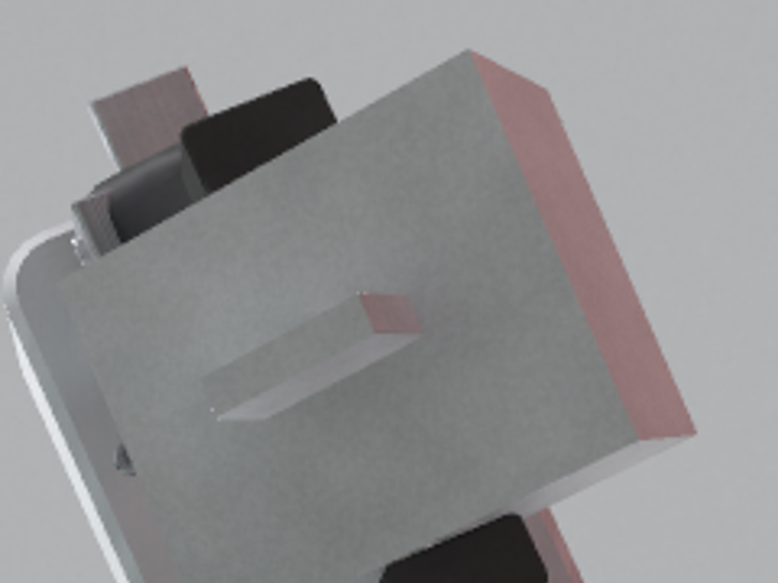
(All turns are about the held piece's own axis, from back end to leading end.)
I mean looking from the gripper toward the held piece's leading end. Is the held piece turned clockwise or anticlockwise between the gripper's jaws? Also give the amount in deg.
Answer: 2° anticlockwise

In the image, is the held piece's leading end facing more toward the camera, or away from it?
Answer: toward
